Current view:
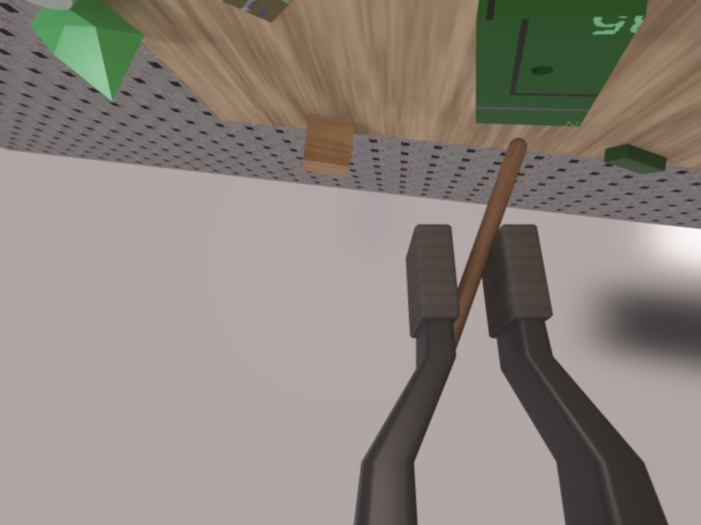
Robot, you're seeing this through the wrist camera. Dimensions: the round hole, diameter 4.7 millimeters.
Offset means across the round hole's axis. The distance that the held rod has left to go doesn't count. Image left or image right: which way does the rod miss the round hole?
Image left

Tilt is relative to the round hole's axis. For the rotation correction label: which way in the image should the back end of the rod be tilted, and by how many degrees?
Right, 11°
